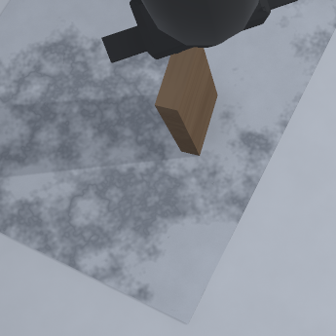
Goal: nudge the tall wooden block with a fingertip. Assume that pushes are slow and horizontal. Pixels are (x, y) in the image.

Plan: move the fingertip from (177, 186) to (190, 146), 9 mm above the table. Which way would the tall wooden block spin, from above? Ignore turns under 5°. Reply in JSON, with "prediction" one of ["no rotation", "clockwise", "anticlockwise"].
{"prediction": "no rotation"}
